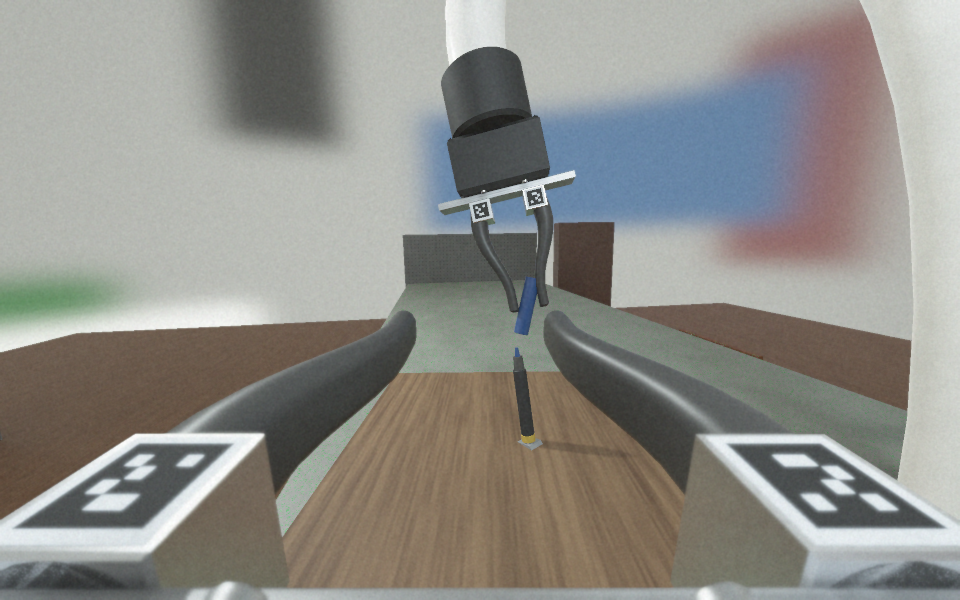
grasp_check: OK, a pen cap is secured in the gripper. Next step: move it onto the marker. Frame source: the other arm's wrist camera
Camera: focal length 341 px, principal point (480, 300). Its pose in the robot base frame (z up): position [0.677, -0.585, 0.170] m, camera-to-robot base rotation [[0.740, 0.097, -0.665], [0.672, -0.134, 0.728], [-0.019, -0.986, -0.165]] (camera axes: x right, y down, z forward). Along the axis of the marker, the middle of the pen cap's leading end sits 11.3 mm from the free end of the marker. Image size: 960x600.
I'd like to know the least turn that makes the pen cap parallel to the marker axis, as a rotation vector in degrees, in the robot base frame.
[12, -15, 3]
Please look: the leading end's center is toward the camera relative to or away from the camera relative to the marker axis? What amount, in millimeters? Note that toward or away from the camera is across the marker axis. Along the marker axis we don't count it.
Hard to tell from this view: probably between 10.0 mm toward and 10.0 mm away. A closer look or another angle would help.
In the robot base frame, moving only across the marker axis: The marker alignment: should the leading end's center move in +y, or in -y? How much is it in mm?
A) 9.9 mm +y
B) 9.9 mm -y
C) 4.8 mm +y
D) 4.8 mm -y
D
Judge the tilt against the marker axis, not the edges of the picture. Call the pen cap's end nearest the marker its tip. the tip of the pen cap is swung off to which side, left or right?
left
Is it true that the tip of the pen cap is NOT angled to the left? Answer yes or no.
no
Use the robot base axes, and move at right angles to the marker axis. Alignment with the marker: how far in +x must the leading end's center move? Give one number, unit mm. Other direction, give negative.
-3.0
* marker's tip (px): (516, 347)
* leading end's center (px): (520, 333)
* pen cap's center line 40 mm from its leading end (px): (530, 287)
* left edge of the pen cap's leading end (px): (513, 331)
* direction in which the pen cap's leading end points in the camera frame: [-0.20, 0.98, 0.05]
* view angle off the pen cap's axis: 83 deg
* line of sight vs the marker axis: 80 deg
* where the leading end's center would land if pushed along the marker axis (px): (522, 346)
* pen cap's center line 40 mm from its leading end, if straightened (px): (514, 287)
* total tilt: 19 deg
